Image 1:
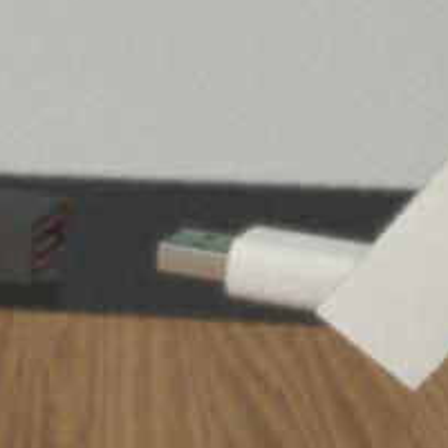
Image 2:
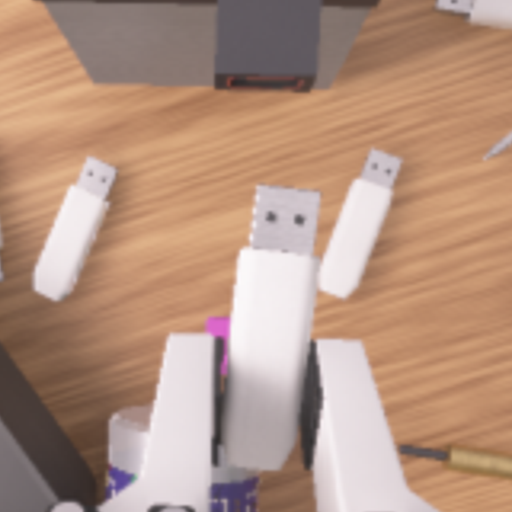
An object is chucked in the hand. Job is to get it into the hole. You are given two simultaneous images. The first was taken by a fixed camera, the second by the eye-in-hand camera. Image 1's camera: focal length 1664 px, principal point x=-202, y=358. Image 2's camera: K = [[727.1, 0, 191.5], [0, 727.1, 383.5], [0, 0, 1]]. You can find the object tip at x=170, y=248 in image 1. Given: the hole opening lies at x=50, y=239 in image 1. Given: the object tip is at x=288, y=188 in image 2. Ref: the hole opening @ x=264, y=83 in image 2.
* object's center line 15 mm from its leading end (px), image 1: x=258, y=263
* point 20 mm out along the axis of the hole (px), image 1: x=166, y=255
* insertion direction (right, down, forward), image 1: [-0.88, -0.16, 0.45]
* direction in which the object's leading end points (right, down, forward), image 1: [-0.84, -0.20, 0.50]
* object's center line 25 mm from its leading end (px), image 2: x=271, y=320
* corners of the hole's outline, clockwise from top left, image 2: x=230, y=78, x=299, y=80, x=296, y=87, x=230, y=86
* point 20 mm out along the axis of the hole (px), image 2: x=259, y=193
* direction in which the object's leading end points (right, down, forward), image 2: [0.11, -0.98, -0.14]
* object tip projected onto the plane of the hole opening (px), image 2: x=293, y=84
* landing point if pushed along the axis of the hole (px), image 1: x=61, y=233

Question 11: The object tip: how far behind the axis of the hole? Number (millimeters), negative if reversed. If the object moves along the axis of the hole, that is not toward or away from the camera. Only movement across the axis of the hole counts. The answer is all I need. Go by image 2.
1

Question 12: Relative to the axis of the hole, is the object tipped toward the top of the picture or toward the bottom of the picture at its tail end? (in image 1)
down

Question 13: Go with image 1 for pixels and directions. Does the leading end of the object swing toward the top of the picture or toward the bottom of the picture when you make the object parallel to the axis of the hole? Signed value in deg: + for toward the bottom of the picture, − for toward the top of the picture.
2

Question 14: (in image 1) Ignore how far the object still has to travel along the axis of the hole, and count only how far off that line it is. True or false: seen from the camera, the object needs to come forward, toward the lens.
True
